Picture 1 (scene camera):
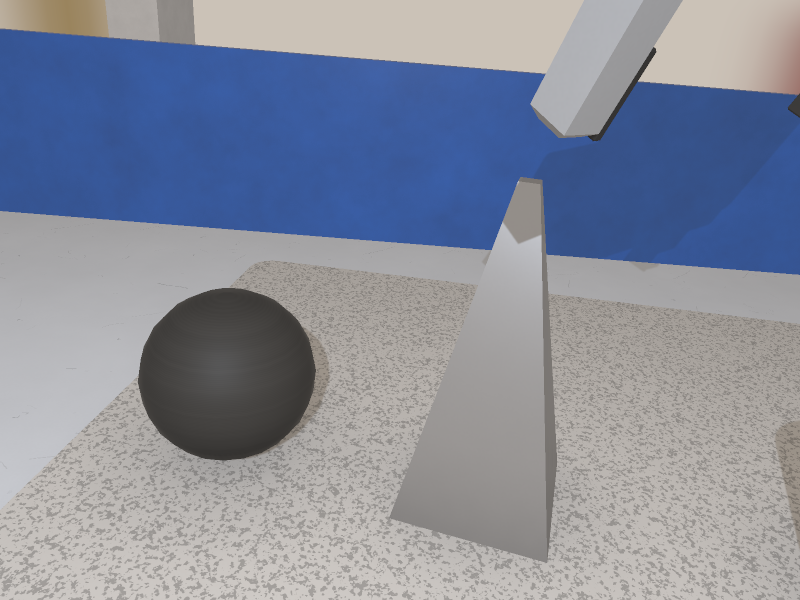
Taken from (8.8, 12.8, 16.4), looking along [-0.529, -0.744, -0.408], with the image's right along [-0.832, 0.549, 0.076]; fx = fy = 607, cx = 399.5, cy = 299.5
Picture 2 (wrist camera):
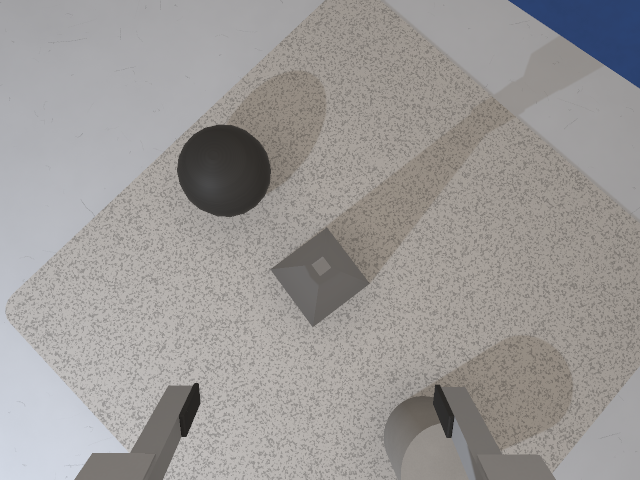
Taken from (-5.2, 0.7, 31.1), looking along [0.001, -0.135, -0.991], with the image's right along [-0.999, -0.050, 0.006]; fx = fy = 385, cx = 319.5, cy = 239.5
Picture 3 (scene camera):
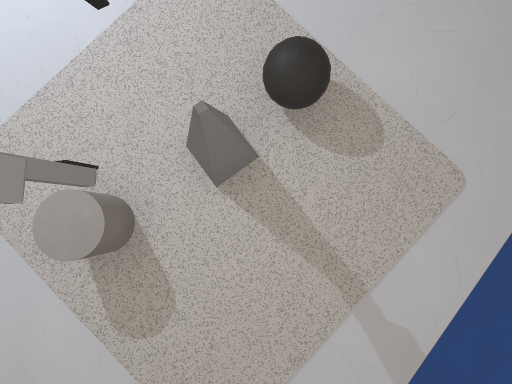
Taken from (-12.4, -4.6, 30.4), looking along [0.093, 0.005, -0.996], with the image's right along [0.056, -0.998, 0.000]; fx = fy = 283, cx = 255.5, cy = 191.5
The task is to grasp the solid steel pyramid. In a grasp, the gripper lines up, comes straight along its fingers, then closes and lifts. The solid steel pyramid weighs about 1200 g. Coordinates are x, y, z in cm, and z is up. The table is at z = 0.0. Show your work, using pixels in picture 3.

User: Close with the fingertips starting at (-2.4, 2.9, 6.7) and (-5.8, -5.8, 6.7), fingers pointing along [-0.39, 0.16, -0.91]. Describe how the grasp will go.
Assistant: Open fingertips: (175, 97) and (274, 142)
Their height above the table: 6.7 cm
Way in: clear.
The fingers overlap it by 1.3 cm from their tips.
They meet a corner or a slope.
That's too steep for friction to hold.
Answer: It slips out as the fingers close.
